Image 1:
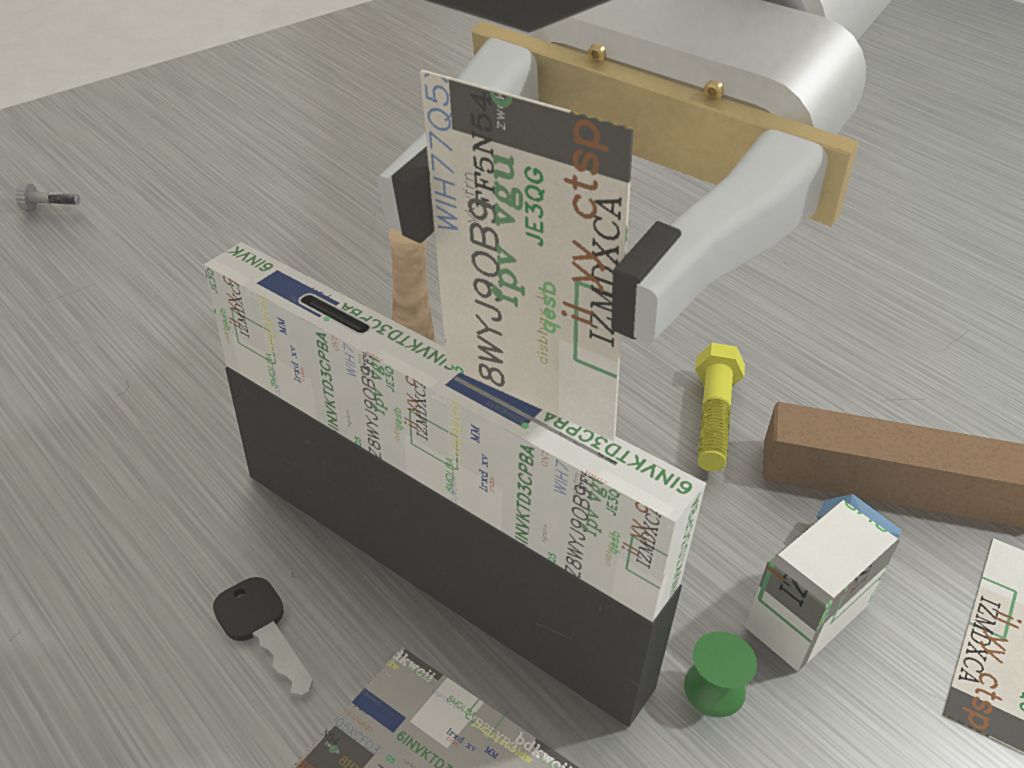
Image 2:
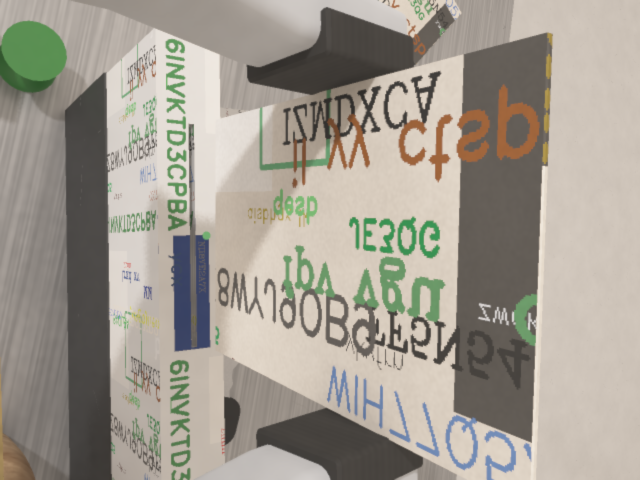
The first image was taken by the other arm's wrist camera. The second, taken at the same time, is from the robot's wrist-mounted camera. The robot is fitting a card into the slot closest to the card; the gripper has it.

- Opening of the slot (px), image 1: (532, 419)
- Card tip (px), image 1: (527, 401)
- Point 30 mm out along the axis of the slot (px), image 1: (537, 335)
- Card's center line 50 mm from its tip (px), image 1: (523, 243)
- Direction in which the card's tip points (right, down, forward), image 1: [0.03, 0.76, 0.65]
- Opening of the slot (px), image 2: (192, 235)
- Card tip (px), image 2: (216, 236)
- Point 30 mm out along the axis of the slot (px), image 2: (250, 233)
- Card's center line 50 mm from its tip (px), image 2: (346, 253)
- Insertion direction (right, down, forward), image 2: [-0.57, 0.01, 0.82]
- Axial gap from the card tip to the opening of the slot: 8.4 mm
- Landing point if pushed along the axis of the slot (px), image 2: (202, 236)
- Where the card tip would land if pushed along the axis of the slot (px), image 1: (526, 423)
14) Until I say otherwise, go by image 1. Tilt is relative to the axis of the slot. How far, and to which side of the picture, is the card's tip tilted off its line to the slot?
3° to the right
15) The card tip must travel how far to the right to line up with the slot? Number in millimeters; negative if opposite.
1.7
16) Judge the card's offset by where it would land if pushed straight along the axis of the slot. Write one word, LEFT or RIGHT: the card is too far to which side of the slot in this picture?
LEFT
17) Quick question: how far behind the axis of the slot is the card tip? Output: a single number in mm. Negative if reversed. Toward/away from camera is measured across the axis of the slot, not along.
-2.0
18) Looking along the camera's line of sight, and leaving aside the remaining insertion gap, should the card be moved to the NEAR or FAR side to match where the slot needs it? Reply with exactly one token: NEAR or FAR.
FAR
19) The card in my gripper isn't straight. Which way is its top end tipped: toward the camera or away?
Away from the camera.
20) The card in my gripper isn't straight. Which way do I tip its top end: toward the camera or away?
Toward the camera.
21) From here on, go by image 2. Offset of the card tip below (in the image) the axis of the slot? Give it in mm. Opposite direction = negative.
0.4
